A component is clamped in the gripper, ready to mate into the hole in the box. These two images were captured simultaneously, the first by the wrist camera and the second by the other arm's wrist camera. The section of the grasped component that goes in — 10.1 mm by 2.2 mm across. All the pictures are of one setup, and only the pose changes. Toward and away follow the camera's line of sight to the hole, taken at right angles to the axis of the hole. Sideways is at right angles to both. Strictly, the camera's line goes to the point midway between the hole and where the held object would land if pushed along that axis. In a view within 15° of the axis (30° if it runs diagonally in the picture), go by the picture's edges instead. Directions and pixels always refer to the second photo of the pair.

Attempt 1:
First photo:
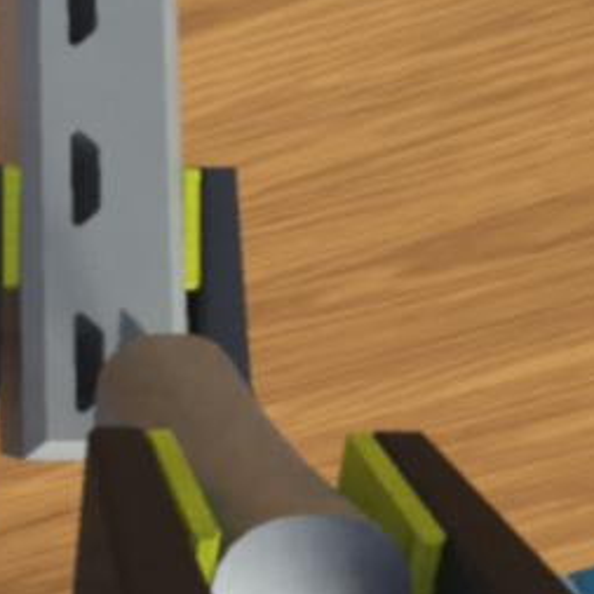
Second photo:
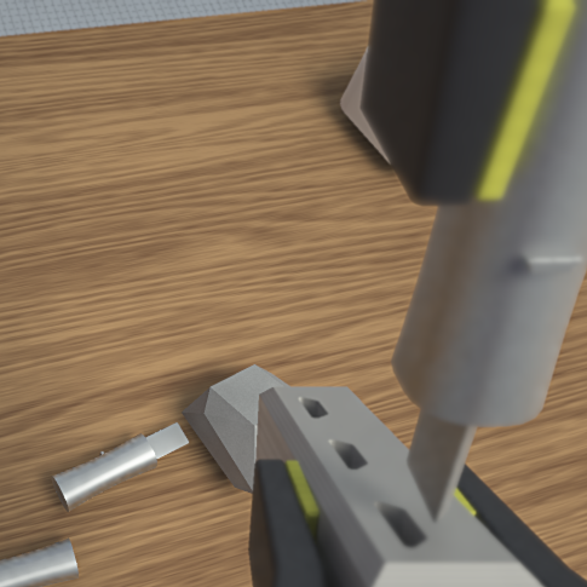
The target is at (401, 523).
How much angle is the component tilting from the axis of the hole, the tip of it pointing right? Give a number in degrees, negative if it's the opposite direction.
-7

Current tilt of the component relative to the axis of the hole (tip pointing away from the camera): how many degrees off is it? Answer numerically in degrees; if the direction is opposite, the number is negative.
+20

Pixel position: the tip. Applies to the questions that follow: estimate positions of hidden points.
(428, 491)

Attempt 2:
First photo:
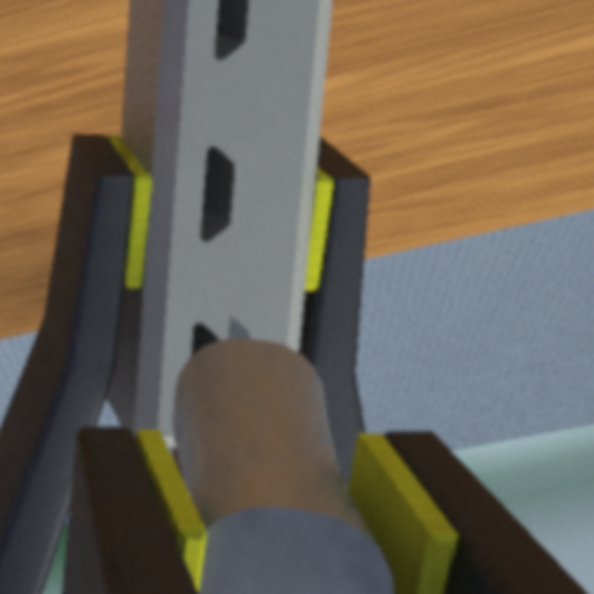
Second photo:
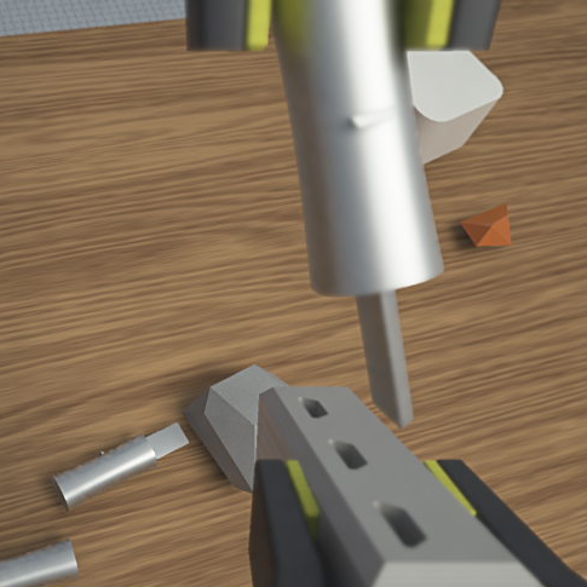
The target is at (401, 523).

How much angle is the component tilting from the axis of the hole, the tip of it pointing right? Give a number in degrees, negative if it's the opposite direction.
+13

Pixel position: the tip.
(394, 413)

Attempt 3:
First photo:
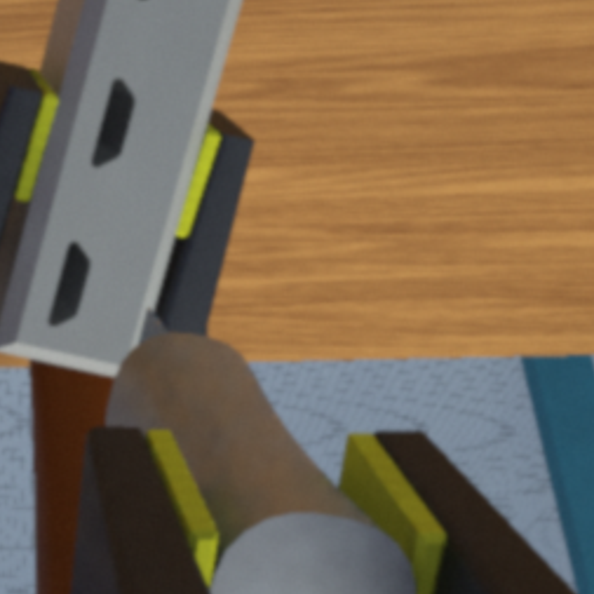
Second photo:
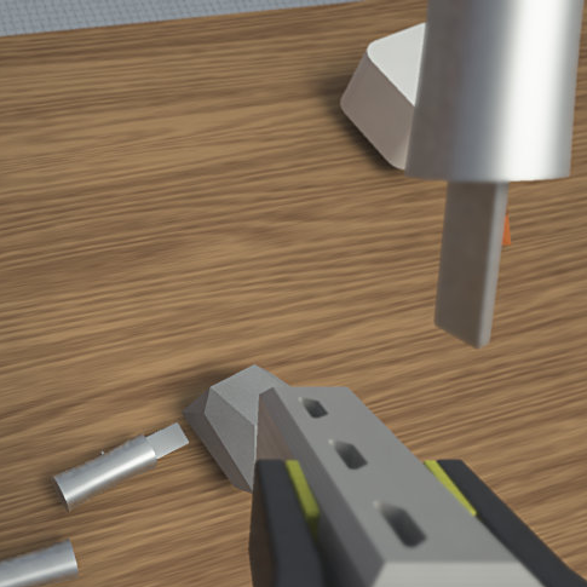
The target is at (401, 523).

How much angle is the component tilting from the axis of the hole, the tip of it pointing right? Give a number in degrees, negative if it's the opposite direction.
+1

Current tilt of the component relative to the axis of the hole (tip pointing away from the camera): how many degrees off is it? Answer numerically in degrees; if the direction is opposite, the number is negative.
+3

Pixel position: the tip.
(463, 335)

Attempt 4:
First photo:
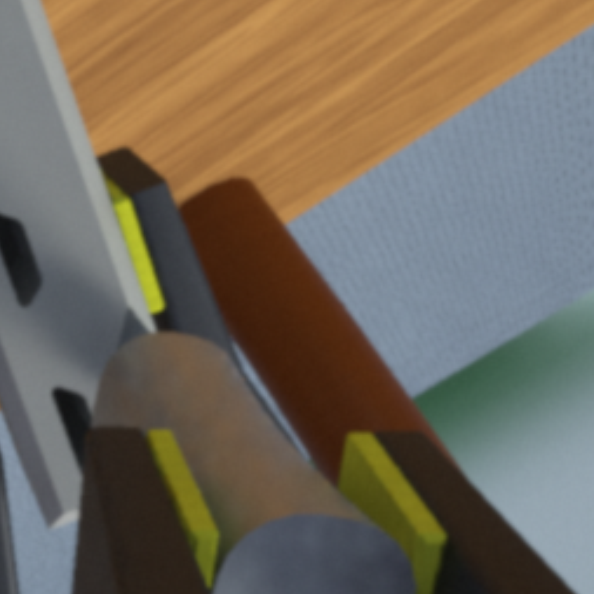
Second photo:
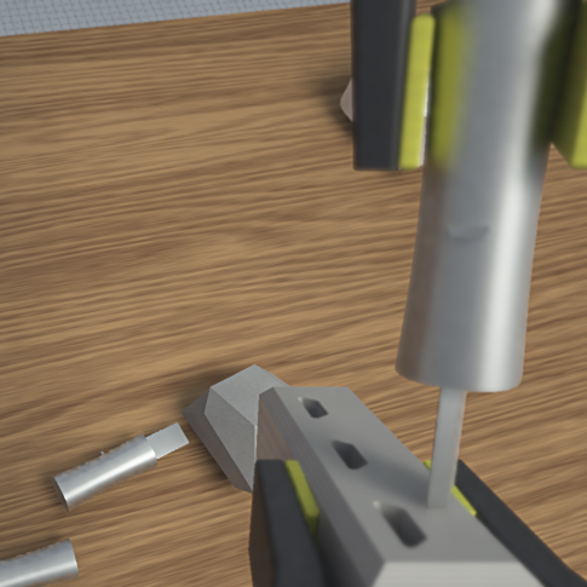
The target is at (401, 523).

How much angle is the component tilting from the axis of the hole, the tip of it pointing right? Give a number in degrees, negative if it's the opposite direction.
0

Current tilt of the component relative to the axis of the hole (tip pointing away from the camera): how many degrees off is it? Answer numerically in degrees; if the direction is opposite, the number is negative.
+3

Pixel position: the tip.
(441, 493)

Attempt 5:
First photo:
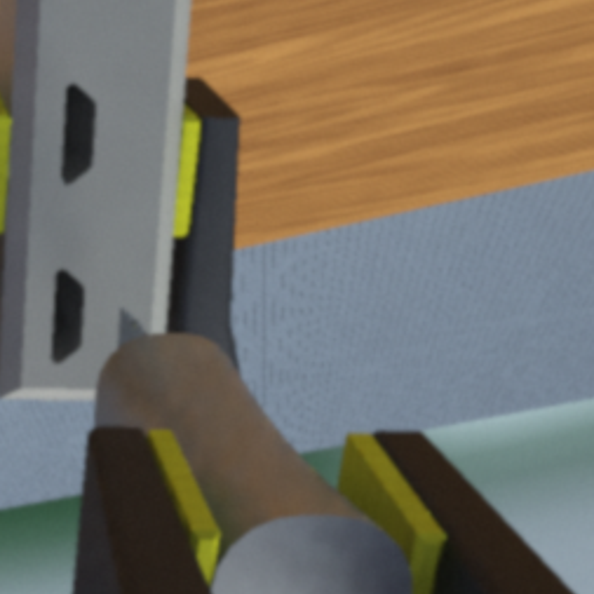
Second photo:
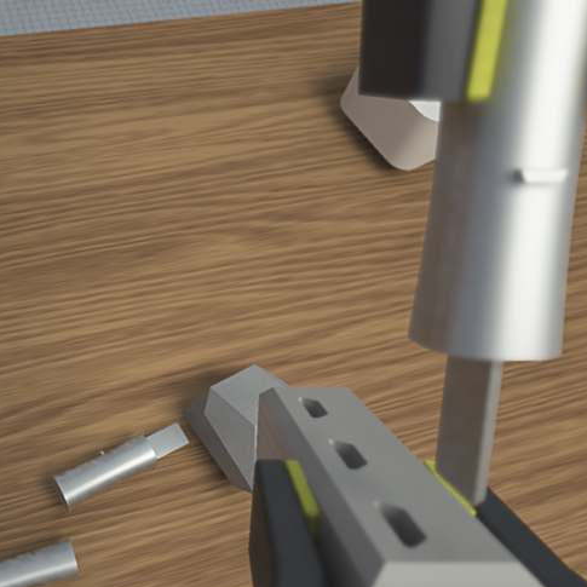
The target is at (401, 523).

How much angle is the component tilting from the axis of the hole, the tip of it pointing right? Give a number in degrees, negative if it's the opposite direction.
0

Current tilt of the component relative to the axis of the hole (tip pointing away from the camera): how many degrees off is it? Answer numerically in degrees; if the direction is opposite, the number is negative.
-1

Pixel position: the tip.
(461, 487)

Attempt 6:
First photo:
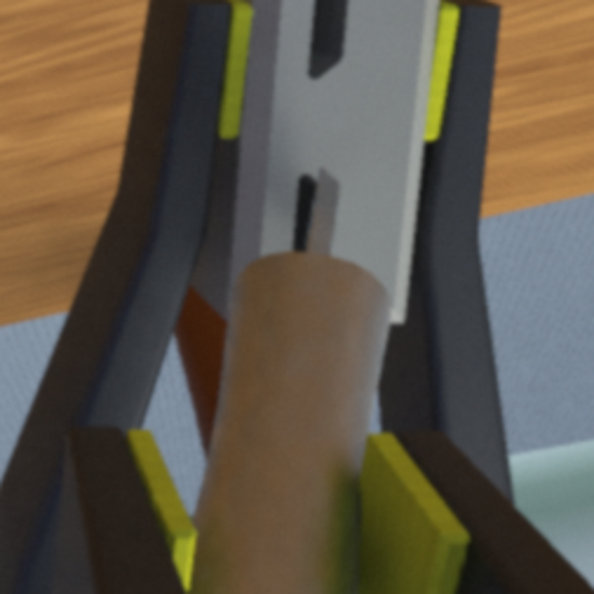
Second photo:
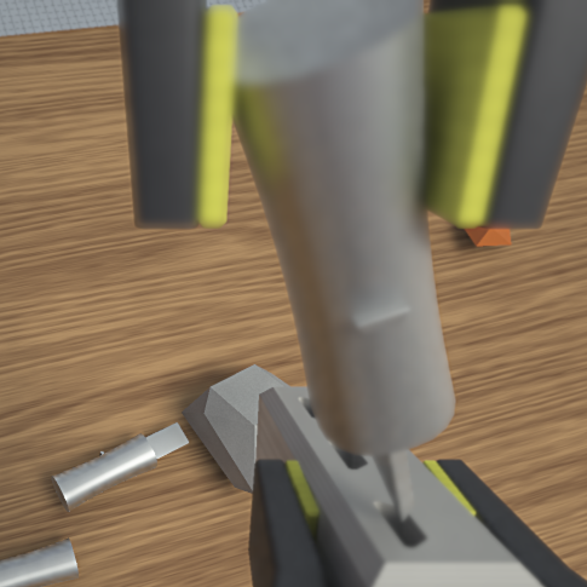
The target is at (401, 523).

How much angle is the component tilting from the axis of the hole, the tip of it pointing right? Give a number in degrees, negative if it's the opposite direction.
+9

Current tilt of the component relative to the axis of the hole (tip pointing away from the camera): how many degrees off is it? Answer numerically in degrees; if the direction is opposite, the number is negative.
+33

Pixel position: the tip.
(395, 486)
